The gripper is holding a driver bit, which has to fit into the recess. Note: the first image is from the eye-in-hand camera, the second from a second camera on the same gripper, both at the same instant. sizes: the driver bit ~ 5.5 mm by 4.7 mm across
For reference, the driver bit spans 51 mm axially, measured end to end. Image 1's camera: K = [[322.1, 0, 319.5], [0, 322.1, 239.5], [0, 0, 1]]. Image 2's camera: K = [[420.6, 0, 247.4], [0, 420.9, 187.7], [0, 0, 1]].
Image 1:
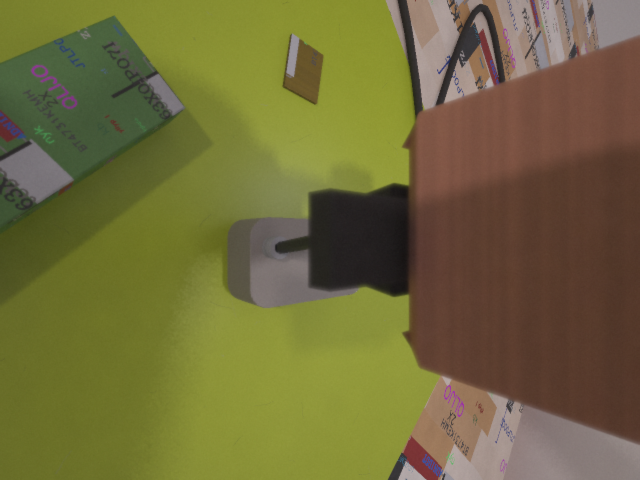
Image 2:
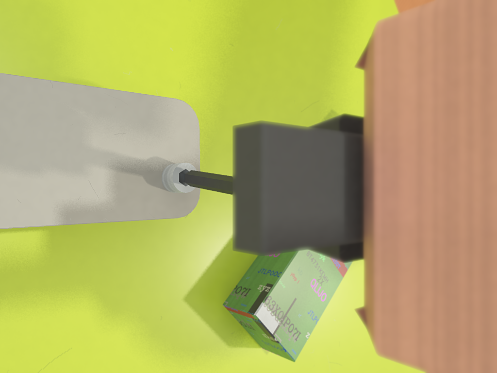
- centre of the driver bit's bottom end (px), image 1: (281, 247)
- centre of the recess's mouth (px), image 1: (280, 247)
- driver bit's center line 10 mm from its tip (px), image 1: (293, 245)
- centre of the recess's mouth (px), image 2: (185, 177)
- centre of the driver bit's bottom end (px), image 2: (190, 178)
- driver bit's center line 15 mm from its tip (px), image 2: (217, 182)
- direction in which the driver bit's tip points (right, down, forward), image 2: [-0.66, -0.12, 0.74]
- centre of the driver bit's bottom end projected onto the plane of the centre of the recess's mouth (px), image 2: (187, 178)
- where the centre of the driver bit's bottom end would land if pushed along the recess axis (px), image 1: (278, 247)

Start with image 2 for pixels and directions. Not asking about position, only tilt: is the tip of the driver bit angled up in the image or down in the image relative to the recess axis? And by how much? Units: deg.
7° up

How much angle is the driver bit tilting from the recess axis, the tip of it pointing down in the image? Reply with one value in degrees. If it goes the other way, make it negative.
-7

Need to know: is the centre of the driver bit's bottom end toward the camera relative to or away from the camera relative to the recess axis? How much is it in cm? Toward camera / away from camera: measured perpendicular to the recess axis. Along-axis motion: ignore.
0.06 cm away

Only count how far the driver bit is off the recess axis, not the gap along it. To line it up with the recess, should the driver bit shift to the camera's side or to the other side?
the camera's side
